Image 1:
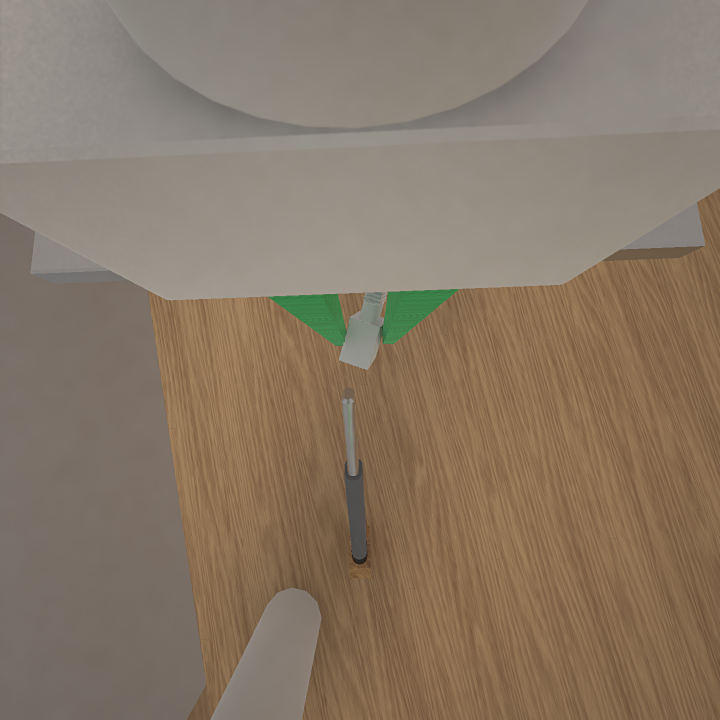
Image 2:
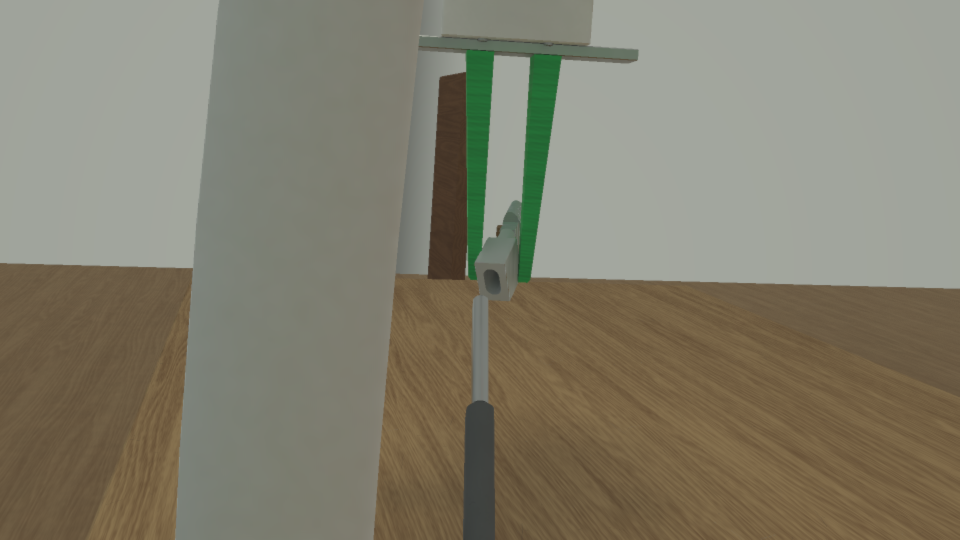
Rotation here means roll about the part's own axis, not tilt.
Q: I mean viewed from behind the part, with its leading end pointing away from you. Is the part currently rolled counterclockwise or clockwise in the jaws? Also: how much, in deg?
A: Clockwise, 13.0°
